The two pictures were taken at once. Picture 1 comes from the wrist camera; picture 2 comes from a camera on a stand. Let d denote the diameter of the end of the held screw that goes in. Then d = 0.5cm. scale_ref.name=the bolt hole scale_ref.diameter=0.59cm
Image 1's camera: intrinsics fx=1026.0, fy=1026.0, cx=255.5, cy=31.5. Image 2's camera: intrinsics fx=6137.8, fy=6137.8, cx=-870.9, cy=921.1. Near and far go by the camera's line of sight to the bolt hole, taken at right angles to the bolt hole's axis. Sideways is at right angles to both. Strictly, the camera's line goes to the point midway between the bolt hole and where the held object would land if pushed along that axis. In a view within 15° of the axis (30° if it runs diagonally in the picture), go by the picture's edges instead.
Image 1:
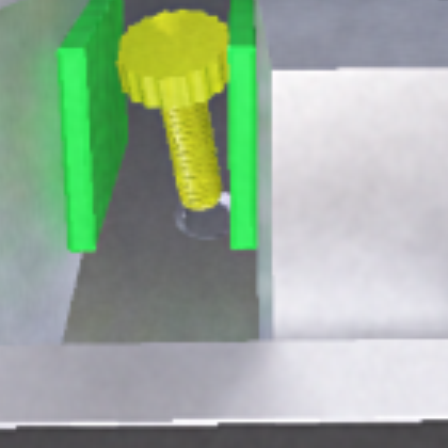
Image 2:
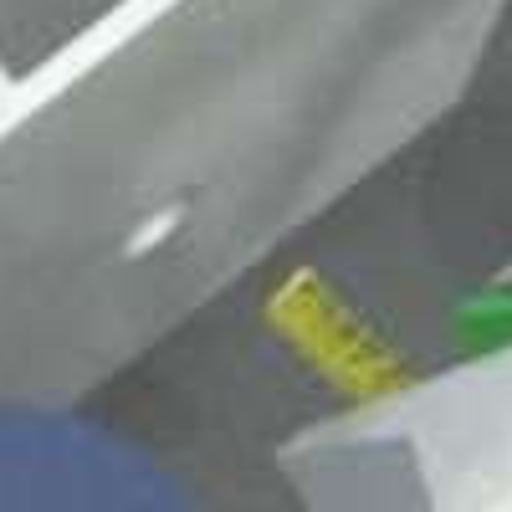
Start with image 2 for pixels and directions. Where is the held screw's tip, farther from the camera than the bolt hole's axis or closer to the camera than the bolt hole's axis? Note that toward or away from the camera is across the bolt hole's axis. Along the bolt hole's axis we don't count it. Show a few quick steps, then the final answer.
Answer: Image 2: tip at (283, 291), bolt hole at (161, 218)
Image 1: tip at (201, 195), bolt hole at (206, 213)
Let g be the gap along the axis, d the offset away from image 2's camera, and s the offset to the right in image 2
s ≈ 2.5 mm
In image 2 it looks 9.2 mm out along the axis: 0.98 g + 0.22 d = 9.2
In image 1 it looks 2.0 mm out along the axis: 0.61 g + 0.74 d - 0.28 s = 2.0
Solving: g = 10.5 mm, d = -5.0 mm
Answer: closer
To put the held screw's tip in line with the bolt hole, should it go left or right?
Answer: left
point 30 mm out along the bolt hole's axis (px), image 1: (197, 36)
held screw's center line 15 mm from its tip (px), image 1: (181, 92)
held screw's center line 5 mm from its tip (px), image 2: (337, 342)
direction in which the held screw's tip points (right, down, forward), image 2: [-0.71, -0.70, 0.10]
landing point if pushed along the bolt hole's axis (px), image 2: (176, 181)
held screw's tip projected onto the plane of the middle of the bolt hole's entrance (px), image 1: (204, 250)
